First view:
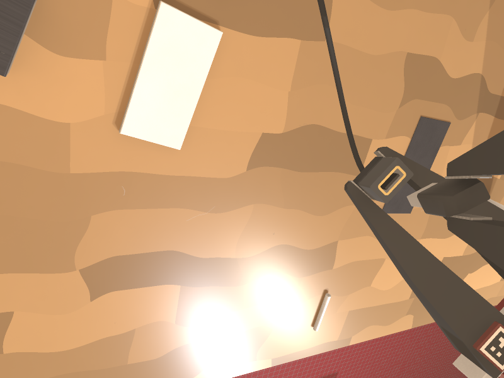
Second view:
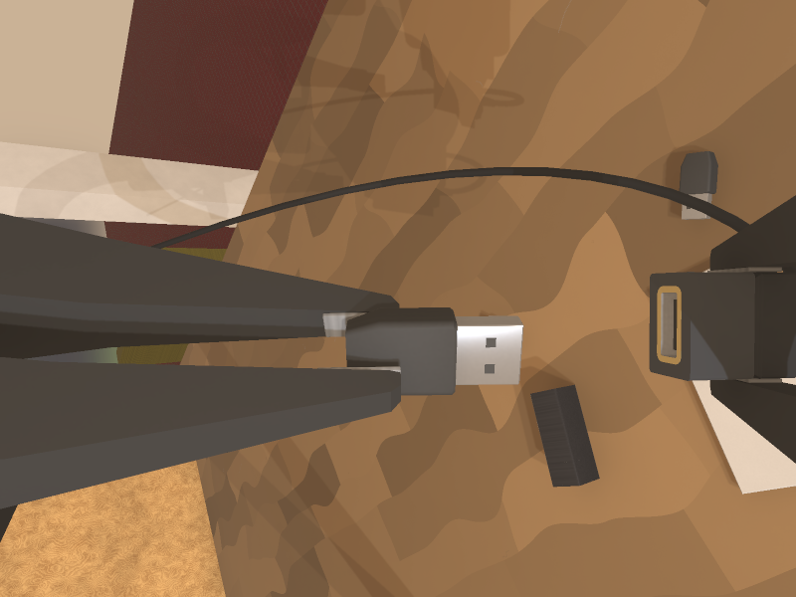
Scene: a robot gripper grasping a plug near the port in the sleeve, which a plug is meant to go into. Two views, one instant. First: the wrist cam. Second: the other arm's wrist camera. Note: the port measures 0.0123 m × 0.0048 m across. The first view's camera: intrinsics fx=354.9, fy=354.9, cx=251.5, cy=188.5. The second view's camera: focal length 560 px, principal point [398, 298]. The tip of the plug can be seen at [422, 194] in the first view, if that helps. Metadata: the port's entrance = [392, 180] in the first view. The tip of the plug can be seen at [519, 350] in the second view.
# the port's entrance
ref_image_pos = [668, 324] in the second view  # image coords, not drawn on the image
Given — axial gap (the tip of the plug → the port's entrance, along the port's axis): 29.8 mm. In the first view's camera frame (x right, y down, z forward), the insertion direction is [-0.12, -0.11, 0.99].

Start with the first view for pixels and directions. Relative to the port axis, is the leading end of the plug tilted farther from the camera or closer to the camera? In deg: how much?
8° farther

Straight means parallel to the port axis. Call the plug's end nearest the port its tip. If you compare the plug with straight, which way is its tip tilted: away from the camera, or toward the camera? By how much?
Away from the camera, 8 degrees

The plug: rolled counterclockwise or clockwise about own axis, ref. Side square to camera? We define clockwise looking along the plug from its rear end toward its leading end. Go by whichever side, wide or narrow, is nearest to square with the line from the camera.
counterclockwise

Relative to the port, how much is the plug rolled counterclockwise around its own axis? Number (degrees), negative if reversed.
-19

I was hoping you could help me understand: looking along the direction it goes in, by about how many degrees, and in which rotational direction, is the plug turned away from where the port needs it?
19° clockwise

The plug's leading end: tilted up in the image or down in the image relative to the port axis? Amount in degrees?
4° down

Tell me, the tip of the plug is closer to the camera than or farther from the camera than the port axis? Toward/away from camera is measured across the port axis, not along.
closer

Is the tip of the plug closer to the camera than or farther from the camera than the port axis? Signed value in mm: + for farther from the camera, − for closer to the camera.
-3

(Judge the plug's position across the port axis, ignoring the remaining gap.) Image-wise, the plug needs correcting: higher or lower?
Higher

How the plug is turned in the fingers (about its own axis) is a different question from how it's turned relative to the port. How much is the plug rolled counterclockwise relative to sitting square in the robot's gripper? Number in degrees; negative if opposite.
+27
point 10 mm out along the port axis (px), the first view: [403, 182]
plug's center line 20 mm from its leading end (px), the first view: [450, 196]
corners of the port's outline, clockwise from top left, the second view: [661, 292], [677, 292], [676, 358], [660, 355]
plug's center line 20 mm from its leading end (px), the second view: [410, 351]
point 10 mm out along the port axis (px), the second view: [620, 325]
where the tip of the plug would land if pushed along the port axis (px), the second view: [667, 347]
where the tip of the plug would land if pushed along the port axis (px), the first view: [385, 186]
